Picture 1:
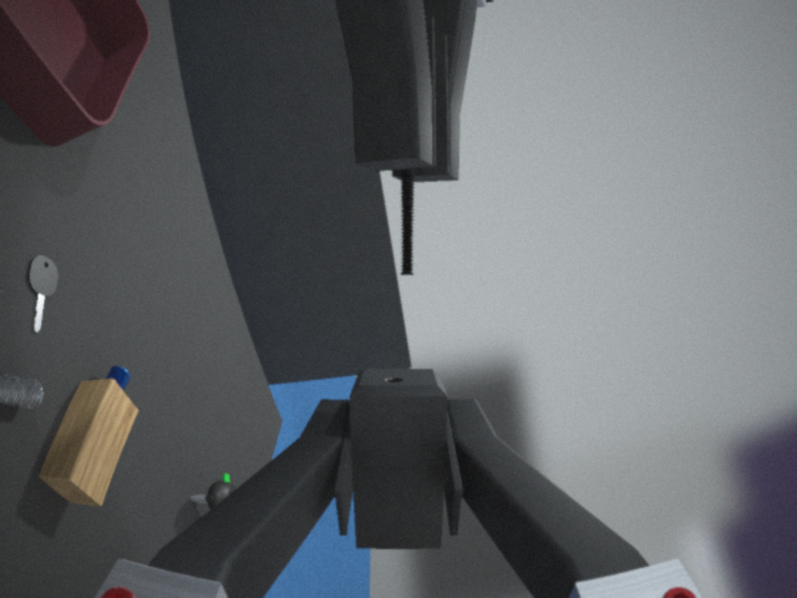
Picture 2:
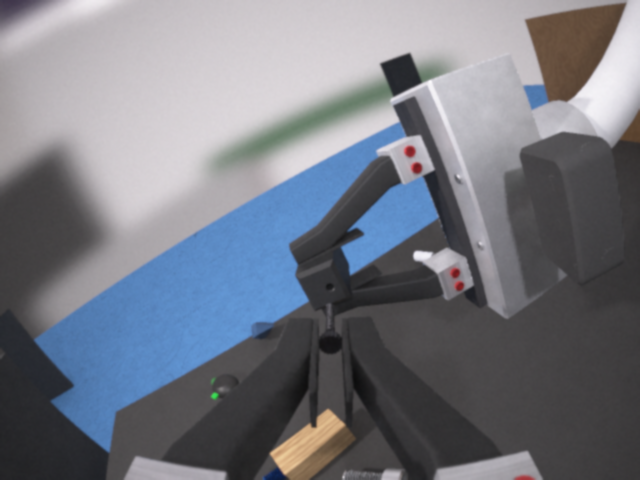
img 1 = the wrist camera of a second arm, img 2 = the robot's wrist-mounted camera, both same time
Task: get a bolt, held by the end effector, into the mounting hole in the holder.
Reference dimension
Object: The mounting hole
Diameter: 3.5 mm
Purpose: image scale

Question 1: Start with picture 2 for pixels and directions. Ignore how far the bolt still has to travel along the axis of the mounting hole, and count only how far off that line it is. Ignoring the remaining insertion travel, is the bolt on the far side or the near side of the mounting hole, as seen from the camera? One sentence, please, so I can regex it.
It is on the near side.
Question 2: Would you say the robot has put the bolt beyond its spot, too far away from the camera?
No
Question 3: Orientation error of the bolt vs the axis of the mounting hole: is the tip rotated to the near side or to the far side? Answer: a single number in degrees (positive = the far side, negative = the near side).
1
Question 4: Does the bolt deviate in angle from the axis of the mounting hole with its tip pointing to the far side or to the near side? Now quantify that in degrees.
far side, 1 degree
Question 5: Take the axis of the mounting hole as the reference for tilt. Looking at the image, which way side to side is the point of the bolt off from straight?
Left
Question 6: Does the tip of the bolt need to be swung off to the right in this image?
Yes.
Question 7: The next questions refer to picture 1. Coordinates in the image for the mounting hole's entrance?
[394, 379]
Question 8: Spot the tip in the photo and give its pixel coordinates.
[407, 274]
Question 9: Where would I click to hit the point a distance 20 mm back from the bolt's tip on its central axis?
[407, 176]
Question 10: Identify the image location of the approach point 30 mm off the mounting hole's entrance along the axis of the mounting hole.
[394, 237]
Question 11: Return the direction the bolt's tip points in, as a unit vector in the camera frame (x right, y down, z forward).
[0.00, 0.99, 0.12]
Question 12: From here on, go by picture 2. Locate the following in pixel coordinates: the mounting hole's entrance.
[330, 287]
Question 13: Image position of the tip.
[329, 306]
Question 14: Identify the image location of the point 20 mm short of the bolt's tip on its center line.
[330, 336]
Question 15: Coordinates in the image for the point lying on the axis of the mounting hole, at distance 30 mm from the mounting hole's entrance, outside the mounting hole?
[327, 324]
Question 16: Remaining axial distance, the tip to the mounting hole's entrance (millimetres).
22.3 mm
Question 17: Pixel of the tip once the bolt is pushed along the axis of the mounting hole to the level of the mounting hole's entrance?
[331, 280]
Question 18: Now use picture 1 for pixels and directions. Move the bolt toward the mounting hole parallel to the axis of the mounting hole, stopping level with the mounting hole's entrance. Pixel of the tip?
[406, 382]
